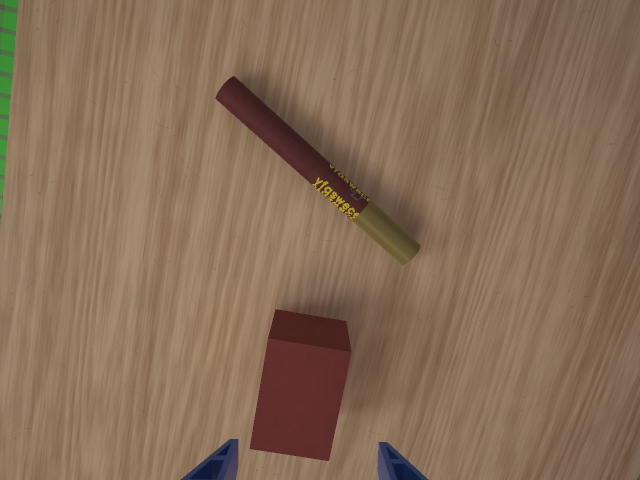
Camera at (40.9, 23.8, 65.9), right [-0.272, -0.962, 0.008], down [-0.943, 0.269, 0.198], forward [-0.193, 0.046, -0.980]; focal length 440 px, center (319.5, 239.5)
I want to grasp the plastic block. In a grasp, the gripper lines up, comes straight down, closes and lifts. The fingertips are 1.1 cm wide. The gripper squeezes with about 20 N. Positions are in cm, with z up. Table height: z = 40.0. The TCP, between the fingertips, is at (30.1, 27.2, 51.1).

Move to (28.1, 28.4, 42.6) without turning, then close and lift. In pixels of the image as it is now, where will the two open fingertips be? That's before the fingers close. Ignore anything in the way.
(255, 387) and (346, 389)

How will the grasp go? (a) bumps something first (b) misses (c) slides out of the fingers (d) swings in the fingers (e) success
e

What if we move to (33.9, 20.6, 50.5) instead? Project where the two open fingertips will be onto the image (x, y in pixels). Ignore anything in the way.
(379, 310) and (521, 314)

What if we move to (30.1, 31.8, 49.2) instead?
(143, 448) and (267, 450)

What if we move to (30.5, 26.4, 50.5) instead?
(258, 427) and (393, 430)

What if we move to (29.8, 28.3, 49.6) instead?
(221, 440) and (348, 443)

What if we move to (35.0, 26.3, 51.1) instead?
(220, 330) and (369, 333)

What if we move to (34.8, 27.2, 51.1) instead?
(198, 341) and (345, 344)
